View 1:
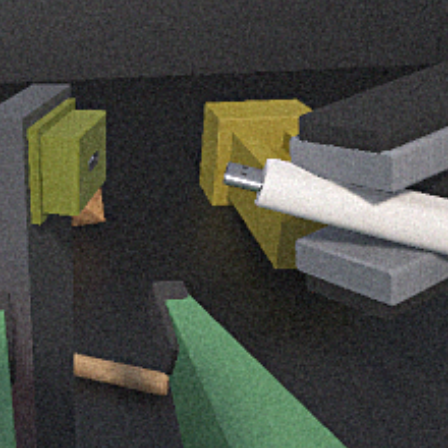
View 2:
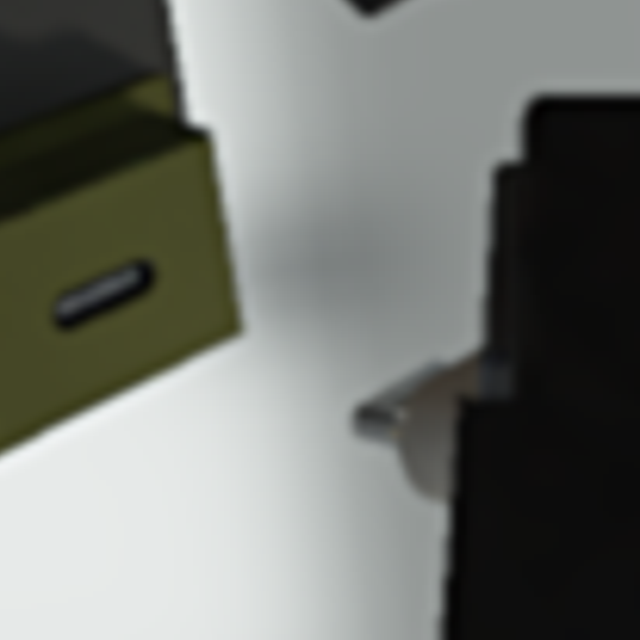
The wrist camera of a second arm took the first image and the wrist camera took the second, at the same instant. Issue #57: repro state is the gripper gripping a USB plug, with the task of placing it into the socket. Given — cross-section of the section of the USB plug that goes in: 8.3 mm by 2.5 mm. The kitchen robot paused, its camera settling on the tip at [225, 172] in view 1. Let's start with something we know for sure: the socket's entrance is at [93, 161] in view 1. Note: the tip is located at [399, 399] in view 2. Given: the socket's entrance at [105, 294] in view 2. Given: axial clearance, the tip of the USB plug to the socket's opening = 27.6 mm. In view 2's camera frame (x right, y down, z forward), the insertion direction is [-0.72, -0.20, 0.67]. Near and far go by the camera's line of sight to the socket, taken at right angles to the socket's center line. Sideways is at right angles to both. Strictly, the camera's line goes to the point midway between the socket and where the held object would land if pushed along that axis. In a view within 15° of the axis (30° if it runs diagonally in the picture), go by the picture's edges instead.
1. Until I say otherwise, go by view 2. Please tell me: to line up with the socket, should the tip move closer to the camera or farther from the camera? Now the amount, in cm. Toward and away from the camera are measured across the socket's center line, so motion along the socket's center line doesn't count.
Closer, 0.22 cm

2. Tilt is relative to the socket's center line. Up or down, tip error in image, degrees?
Down 8°

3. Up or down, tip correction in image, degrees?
Up 8°

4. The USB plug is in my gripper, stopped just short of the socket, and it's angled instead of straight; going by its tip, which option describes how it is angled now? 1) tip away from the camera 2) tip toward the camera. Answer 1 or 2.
1

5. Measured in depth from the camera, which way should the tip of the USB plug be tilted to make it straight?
Toward the camera

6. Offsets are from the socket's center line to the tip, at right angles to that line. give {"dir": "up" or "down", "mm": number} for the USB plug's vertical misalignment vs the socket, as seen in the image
{"dir": "up", "mm": 1.5}

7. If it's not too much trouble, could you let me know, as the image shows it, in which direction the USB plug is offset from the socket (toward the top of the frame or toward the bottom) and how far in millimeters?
Toward the top of the frame, 1.5 mm
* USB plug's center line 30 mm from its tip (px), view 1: [392, 213]
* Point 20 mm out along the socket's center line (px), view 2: [287, 376]
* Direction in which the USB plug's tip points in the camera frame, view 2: [-0.67, -0.02, 0.74]
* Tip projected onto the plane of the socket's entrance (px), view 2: [137, 285]
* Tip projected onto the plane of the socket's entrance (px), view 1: [90, 163]
